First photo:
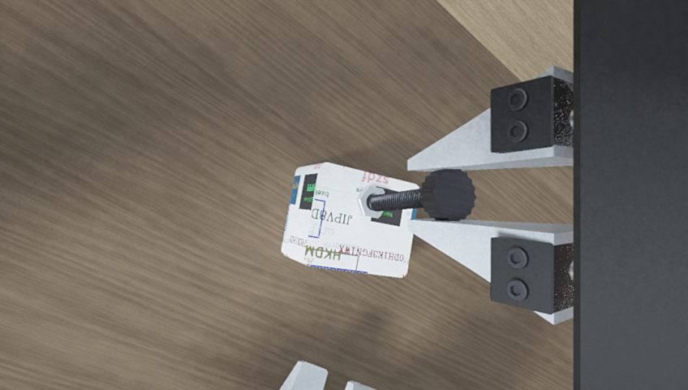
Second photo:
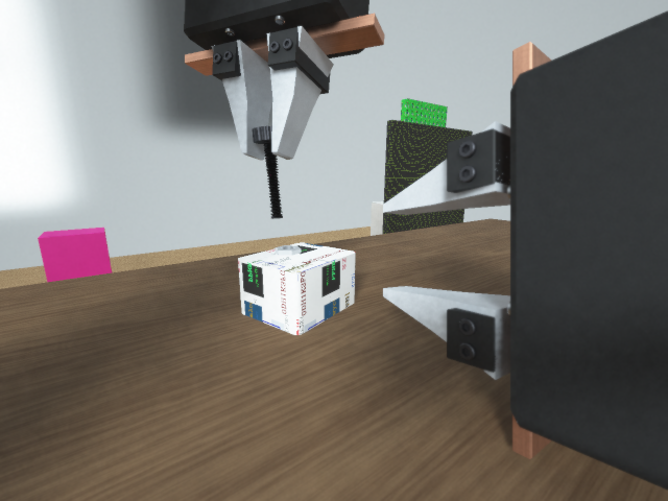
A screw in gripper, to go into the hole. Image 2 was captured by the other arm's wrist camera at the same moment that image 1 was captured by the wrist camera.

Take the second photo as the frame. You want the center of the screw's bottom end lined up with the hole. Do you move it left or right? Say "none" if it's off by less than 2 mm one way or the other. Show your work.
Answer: Tip at x=277, y=218, hole at x=287, y=247
Gap along the axis ≈ 21.9 mm
Pushed straight in, it lands at x=278, y=251
Its miss has a component of 9.7 px left
Scale that way ≈ 1.5 px/mm
Offset = 9.7 / 1.5 = 6.5 mm
Answer: right
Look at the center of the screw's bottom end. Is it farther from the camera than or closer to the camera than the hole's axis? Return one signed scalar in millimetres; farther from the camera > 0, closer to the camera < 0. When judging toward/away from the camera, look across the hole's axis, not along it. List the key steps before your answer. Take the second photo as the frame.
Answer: The second photo: tip at x=277, y=218, hole at x=287, y=247
The first photo: tip at x=376, y=203, hole at x=374, y=202
Let g be the gap along the axis, d the offset away from the second photo's camera, and s the offset to the right in the second photo
s ≈ -6.4 mm
In the second photo it looks 19.2 mm out along the axis: 0.97 g + 0.23 d = 19.2
In the first photo it looks 0.6 mm across the axis (down is positive): -0.6 d + 0.8 s = 0.6
Solving: g = 22.1 mm, d = -9.5 mm
Answer: -9.5
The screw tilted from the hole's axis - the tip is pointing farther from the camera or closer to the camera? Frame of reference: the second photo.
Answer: closer
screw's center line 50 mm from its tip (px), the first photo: x=447, y=195
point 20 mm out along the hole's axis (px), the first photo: x=394, y=202
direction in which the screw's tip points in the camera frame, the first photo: [-0.44, 0.08, 0.90]
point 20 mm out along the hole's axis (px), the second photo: x=287, y=219
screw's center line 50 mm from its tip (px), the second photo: x=268, y=136
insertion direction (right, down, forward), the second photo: [0.00, 0.97, 0.24]
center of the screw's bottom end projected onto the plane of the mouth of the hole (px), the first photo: x=354, y=202
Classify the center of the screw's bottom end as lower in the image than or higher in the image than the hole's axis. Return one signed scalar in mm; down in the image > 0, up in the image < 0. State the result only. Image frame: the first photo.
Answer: +0.6
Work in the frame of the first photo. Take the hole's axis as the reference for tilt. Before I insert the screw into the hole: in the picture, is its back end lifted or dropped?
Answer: Lifted
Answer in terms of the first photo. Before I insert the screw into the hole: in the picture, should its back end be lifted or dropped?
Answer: Dropped
